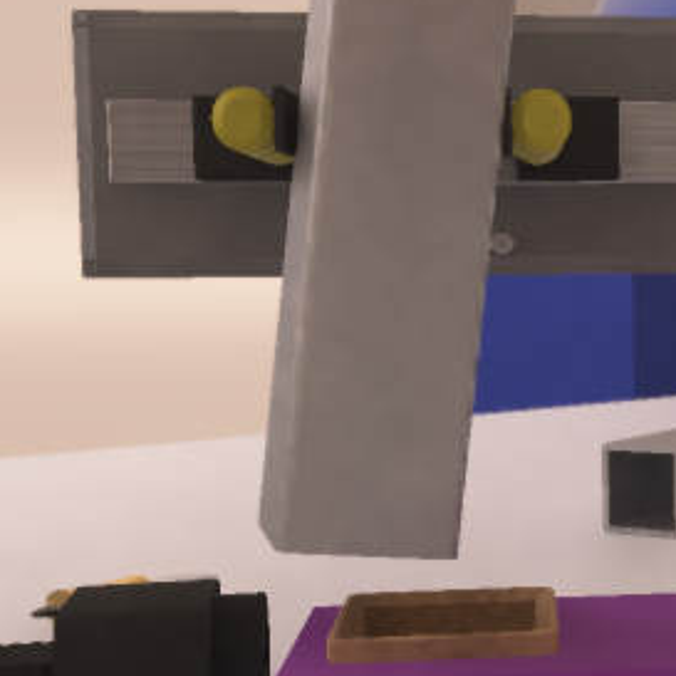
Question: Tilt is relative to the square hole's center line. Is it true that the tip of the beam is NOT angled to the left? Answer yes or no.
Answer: no

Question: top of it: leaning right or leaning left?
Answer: right

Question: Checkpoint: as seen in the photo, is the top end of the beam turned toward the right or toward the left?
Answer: right

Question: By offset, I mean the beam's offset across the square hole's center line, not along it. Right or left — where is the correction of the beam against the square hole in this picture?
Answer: Right

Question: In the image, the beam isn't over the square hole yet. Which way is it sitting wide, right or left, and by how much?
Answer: Left, 15 mm

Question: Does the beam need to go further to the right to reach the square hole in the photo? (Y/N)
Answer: Y
